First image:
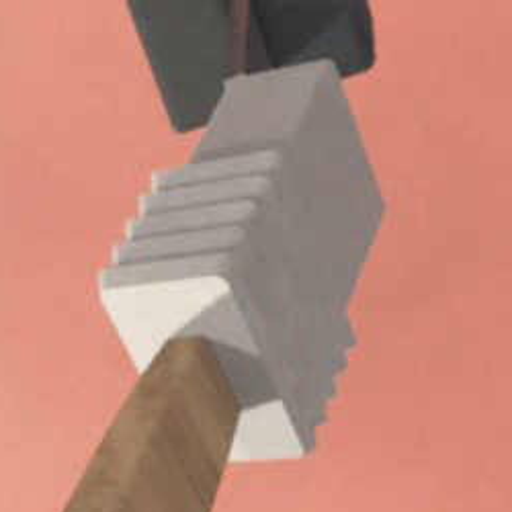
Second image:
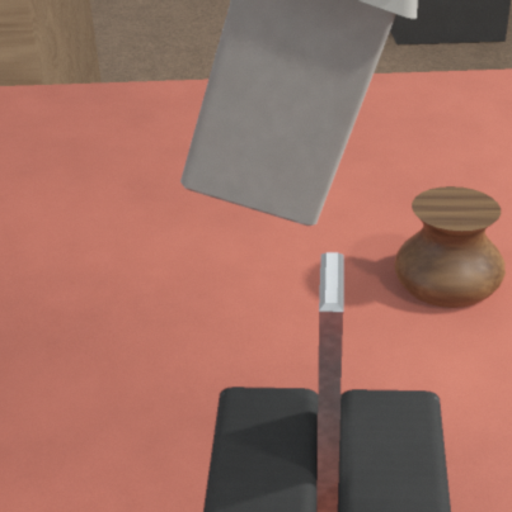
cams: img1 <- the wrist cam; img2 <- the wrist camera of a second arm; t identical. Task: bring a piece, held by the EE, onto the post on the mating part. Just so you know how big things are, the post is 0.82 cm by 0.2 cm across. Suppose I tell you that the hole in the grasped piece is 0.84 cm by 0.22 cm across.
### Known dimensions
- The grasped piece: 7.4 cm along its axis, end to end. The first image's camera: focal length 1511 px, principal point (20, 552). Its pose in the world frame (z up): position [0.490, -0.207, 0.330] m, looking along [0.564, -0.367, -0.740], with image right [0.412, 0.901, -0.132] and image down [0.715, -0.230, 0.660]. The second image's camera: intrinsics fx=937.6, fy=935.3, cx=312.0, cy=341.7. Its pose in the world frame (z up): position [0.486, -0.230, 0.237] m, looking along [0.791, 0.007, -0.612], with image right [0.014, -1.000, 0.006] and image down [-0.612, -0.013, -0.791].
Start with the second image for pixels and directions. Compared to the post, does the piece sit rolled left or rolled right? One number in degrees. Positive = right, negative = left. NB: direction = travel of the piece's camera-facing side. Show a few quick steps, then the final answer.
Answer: Across its leading end, its midline runs from (190, 144) to (315, 182)
Matched to the post, that would run from (190, 143) to (315, 183)
So it's rolled about 1° right
Final answer: 1
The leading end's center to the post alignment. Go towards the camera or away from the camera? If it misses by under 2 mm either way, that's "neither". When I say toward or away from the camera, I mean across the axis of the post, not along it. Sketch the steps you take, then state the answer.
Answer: The second image: leading end at (253, 163), post at (331, 276)
The first image: leading end at (309, 145), post at (246, 118)
Let g be the gap along the axis, d the offset away from the second image's camera, and s the offset to the right in the second image
s ≈ -6.1 mm
In the second image it looks 8.5 mm out along the axis: 0.82 g + 0.57 d + 0.03 s = 8.5
In the first image it looks 2.2 mm out along the axis: 0.41 g + 0.83 d + 0.38 s = 2.2
Solving: g = 10.4 mm, d = 0.3 mm
Final answer: neither
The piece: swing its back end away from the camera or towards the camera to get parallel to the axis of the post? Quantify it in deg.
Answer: Towards, 5°
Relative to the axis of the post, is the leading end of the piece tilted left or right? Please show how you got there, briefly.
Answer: Leading end at (253, 163)
10 mm back along its center line: (294, 37)
If it were straight, that would be at (248, 34)
The difference has a component of 45.9 px right
At about 14.38 px/mm, that's 45.9 / 14.38 = 3.2 mm
Its back end leans asin(3.2 / 10) = 19° that way, so its leading end points left
Final answer: Left
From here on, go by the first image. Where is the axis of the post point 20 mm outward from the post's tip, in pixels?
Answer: (240, 218)
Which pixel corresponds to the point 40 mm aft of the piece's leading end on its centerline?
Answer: (160, 470)
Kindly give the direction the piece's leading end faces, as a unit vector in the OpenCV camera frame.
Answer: [0.38, -0.75, 0.55]
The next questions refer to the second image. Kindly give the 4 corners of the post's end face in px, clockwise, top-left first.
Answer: (326, 252), (338, 252), (337, 302), (325, 302)
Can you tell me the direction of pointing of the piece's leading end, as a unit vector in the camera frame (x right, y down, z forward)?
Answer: [-0.32, 0.79, 0.53]
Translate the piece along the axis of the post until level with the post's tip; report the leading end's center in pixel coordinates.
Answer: (258, 275)
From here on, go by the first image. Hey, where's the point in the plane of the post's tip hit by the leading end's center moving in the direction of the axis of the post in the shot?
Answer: (309, 96)
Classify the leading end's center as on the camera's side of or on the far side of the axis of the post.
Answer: Camera's side
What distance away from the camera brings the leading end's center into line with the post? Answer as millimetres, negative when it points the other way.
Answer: 2.0
